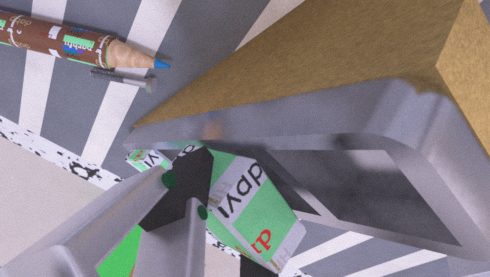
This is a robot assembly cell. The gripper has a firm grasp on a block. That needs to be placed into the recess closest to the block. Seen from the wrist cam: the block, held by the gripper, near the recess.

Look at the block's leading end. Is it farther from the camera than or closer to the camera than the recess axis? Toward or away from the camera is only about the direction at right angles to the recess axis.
closer
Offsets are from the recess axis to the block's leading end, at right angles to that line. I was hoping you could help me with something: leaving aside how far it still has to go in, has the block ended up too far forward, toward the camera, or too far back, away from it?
forward
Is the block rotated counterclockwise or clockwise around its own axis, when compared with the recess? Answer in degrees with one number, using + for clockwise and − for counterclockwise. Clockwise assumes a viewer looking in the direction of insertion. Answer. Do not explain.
9.8
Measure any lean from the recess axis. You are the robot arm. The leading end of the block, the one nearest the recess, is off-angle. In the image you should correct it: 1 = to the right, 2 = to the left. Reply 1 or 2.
2
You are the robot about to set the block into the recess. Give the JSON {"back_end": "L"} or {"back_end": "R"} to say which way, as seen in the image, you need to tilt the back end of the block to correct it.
{"back_end": "R"}
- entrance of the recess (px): (255,180)
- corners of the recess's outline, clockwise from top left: (195,149), (250,149), (322,216), (258,202)
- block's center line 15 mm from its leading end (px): (224,213)
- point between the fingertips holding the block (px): (228,198)
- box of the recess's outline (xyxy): [195, 149, 322, 216]
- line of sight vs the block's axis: 72.6 deg
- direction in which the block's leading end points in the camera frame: [0.58, -0.71, 0.39]
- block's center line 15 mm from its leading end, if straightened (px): (227,216)
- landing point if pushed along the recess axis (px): (251,176)
